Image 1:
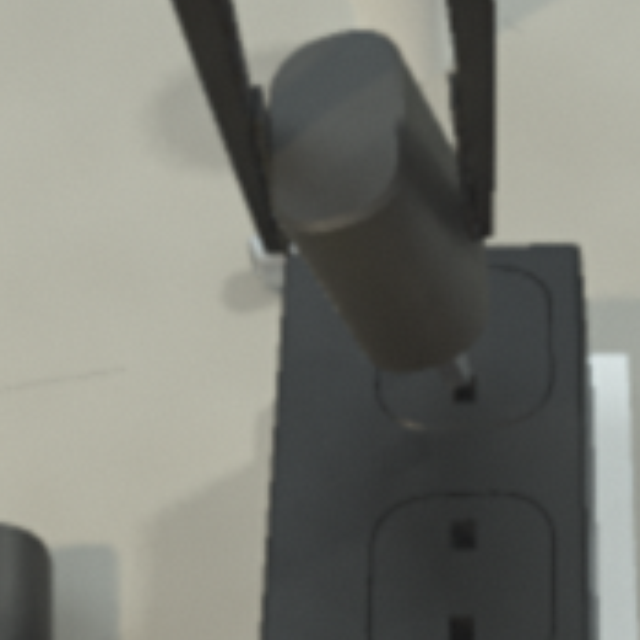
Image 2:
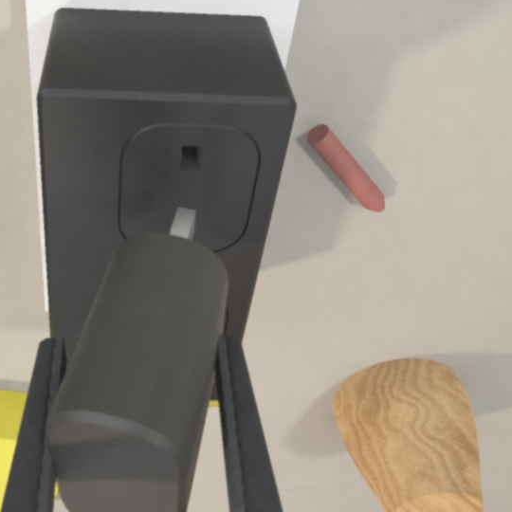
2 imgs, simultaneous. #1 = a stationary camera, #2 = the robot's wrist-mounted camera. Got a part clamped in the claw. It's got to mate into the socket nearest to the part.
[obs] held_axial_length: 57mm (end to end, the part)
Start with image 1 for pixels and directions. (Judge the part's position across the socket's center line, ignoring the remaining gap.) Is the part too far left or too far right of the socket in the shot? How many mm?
Left, 1 mm
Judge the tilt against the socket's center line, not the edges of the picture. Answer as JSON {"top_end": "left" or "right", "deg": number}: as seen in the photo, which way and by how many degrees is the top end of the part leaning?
{"top_end": "left", "deg": 16}
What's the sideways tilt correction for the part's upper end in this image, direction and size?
Right, 16°
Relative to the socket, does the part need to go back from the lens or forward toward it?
Back from the lens, 7 mm.
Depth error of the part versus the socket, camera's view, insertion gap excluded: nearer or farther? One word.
nearer
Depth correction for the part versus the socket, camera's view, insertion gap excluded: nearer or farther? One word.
farther
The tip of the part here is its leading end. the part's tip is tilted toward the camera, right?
no
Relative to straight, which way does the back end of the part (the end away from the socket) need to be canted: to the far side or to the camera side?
Far side
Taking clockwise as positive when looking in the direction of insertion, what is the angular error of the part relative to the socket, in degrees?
-3°
